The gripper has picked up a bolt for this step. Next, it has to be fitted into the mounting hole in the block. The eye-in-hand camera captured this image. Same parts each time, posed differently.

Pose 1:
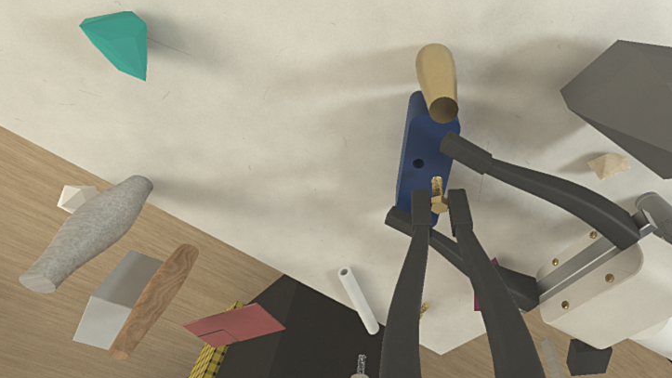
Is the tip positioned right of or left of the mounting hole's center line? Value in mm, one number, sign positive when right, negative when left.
10
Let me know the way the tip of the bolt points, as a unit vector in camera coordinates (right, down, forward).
[-0.01, -0.62, 0.79]

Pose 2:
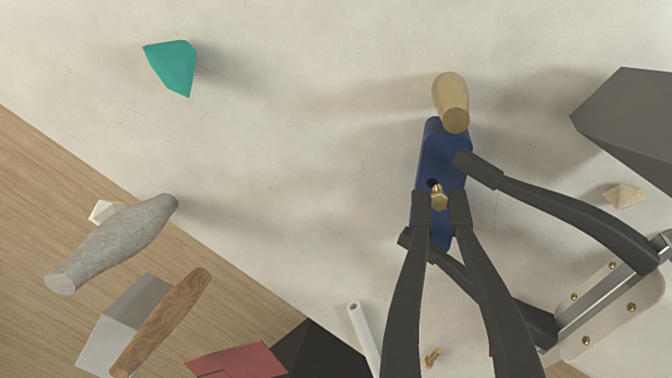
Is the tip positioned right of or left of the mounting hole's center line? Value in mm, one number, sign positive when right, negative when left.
3
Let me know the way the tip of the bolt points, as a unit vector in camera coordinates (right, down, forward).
[0.03, -0.23, 0.97]

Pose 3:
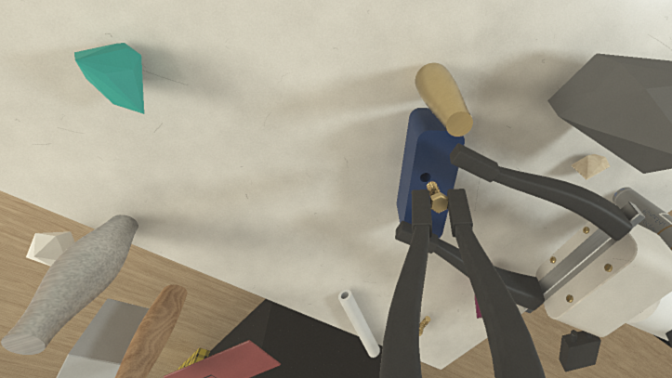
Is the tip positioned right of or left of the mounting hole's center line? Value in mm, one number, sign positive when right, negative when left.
2
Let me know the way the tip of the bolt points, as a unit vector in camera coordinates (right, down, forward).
[-0.15, -0.36, 0.92]

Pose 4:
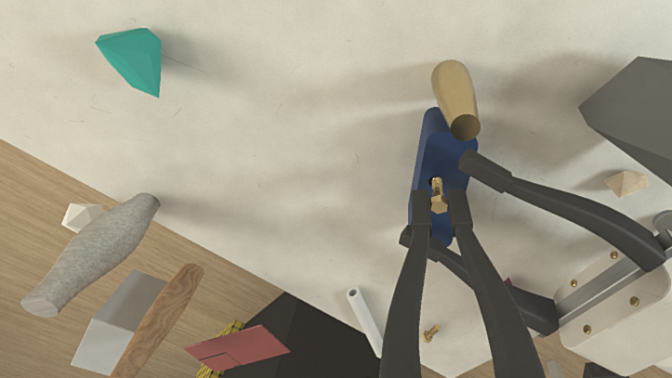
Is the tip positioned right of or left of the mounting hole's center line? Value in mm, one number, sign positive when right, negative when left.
2
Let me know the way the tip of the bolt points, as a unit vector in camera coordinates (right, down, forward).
[0.00, -0.57, 0.82]

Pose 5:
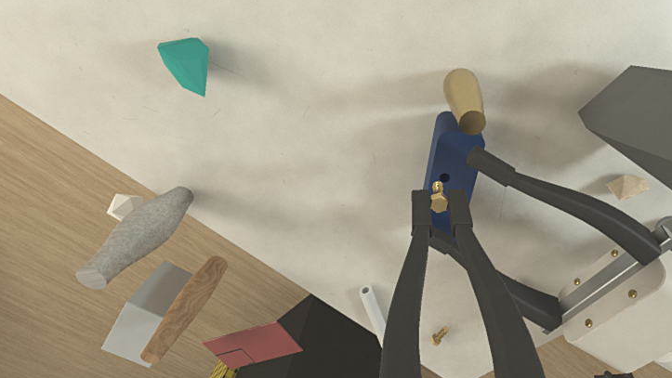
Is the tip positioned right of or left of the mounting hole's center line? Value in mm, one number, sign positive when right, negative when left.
-4
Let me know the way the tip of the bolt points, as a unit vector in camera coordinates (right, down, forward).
[0.03, -0.37, 0.93]

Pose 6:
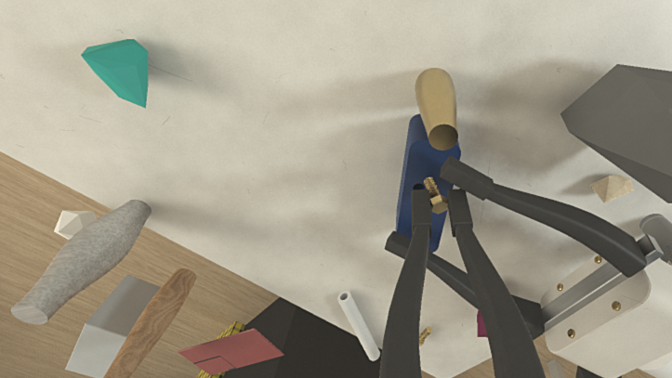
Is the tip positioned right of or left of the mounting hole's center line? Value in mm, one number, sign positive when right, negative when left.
6
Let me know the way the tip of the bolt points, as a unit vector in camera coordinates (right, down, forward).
[-0.25, -0.59, 0.77]

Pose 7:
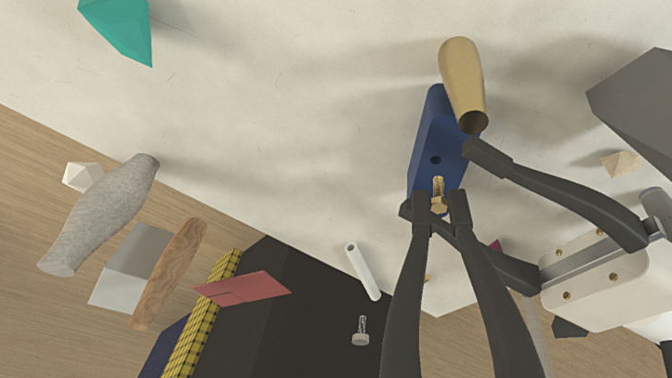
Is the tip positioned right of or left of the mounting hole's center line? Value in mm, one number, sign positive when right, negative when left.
1
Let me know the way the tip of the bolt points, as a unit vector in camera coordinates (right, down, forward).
[0.04, -0.65, 0.76]

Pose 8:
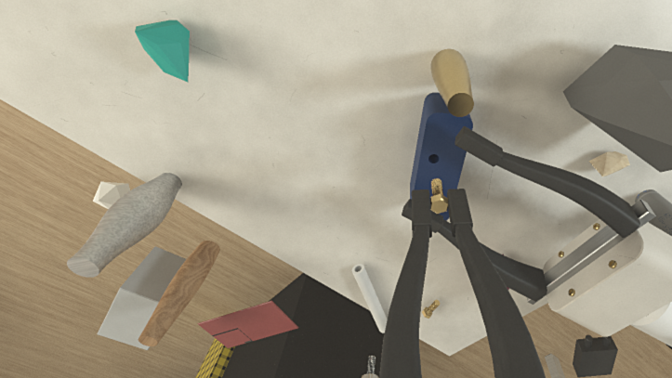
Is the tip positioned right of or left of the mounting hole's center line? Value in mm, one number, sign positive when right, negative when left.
0
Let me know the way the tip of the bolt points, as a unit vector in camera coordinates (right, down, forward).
[-0.01, -0.51, 0.86]
